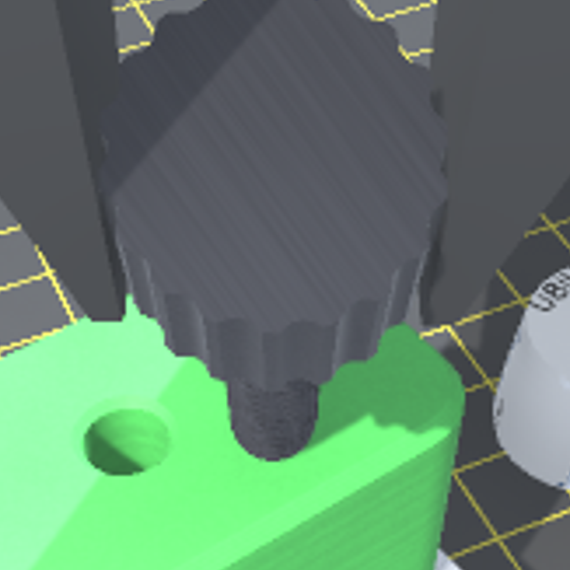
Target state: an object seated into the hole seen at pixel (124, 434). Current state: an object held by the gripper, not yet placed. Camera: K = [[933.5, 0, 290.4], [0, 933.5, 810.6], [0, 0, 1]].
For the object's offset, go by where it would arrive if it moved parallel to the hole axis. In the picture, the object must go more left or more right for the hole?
More left
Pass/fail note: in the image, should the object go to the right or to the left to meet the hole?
To the left
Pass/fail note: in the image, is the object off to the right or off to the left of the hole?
Off to the right
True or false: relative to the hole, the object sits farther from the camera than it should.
False
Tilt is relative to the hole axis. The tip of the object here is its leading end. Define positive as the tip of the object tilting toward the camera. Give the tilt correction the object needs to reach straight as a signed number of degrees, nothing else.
23.2
